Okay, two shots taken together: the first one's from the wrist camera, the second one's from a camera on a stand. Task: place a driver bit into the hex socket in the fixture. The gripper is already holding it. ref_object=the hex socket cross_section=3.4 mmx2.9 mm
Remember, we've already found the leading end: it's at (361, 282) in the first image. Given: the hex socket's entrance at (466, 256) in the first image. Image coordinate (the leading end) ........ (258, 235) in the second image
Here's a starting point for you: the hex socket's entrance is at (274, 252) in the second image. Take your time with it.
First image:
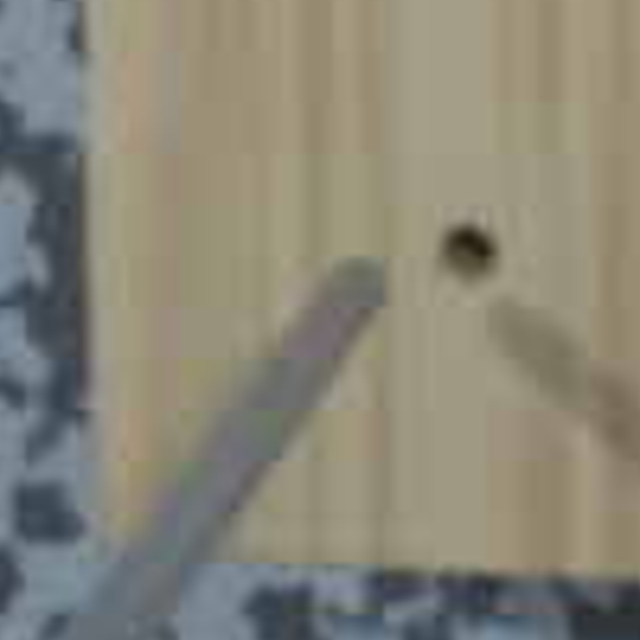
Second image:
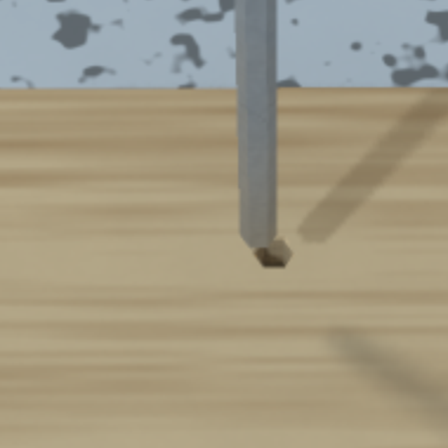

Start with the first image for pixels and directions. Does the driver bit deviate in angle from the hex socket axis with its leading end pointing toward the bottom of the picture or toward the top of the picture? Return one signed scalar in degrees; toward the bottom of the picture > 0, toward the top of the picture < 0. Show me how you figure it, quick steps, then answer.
Leading end at (361, 282)
30 mm back along its center line: (164, 558)
If it were straight, that would be at (164, 579)
The difference has a component of 21.1 px toward the top of the picture
At about 24.56 px/mm, that's 21.1 / 24.56 = 0.9 mm
Its tail end leans asin(0.9 / 30) = 2° that way, so its leading end points toward the bottom of the picture
Final answer: 2

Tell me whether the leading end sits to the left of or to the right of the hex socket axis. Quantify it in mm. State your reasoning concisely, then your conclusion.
Leading end at (361, 282), hex socket at (466, 256)
Gap along the axis ≈ 7.8 mm
Pushed straight in, it lands at (399, 224)
Its miss has a component of 66.8 px to the left
Scale that way ≈ 18.89 px/mm
Offset = 66.8 / 18.89 = 3.5 mm
Final answer: left, 3.5 mm

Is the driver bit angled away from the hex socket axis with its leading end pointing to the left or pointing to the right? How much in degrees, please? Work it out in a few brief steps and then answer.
Leading end at (361, 282)
30 mm back along its center line: (164, 558)
If it were straight, that would be at (164, 579)
The difference has a component of 0.3 px to the left
At about 24.42 px/mm, that's 0.3 / 24.42 = 0.0 mm
Its tail end leans asin(0.0 / 30) = 0° that way
Final answer: 0°

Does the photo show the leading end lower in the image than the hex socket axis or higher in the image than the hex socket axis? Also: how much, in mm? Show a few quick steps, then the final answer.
Leading end at (361, 282), hex socket at (466, 256)
Gap along the axis ≈ 7.8 mm
Pushed straight in, it lands at (399, 224)
Its miss has a component of 30.3 px toward the top of the picture
Scale that way ≈ 18.93 px/mm
Offset = 30.3 / 18.93 = 1.6 mm
Final answer: higher, 1.6 mm
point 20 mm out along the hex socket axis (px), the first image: (367, 426)
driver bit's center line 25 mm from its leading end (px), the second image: (256, 50)
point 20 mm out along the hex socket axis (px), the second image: (280, 113)
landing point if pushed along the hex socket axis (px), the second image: (256, 286)

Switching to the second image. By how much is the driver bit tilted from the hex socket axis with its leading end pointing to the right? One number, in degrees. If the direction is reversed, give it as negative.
2
